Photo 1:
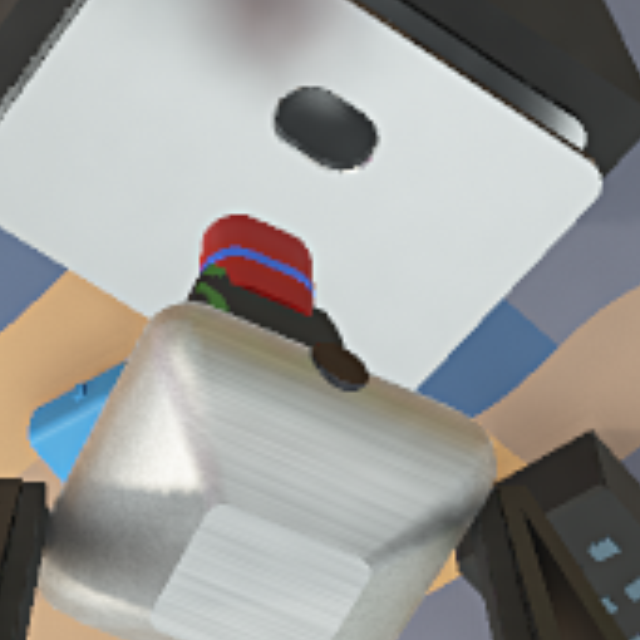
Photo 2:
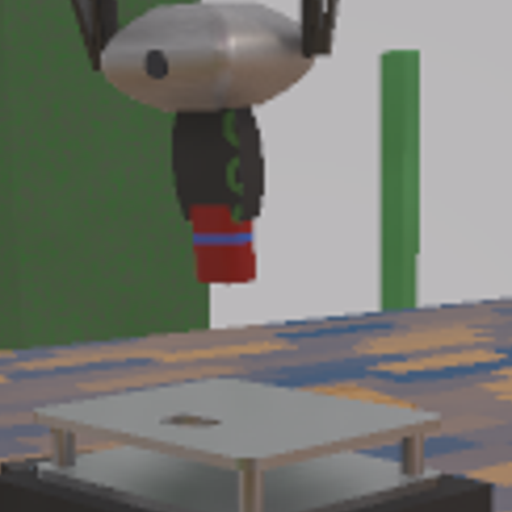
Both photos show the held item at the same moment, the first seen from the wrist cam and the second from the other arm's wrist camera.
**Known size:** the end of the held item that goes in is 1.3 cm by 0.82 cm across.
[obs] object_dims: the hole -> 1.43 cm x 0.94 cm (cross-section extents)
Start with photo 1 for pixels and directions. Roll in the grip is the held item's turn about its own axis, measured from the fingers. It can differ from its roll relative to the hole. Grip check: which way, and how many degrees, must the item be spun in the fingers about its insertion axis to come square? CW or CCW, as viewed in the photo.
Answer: CCW 25.6°
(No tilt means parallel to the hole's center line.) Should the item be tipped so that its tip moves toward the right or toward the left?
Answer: Its tip should move toward the right.
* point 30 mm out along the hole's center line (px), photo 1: (328, 257)
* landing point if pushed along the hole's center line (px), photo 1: (264, 131)
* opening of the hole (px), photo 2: (190, 420)
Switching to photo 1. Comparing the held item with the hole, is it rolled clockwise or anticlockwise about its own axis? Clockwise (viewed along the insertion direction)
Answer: anticlockwise
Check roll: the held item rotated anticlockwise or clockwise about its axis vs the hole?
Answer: anticlockwise
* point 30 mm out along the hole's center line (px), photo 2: (186, 273)
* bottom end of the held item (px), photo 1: (256, 252)
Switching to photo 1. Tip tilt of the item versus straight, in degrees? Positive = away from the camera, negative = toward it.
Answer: +2.9°
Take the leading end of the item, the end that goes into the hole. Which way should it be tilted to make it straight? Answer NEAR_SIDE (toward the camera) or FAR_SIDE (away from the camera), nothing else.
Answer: NEAR_SIDE
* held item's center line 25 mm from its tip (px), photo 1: (257, 383)
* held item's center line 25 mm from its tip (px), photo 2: (216, 153)
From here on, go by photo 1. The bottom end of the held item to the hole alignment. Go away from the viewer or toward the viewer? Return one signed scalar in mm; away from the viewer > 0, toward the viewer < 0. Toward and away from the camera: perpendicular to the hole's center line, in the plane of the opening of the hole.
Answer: -1
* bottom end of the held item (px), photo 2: (226, 280)
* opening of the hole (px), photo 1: (326, 130)
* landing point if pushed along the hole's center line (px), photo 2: (229, 420)
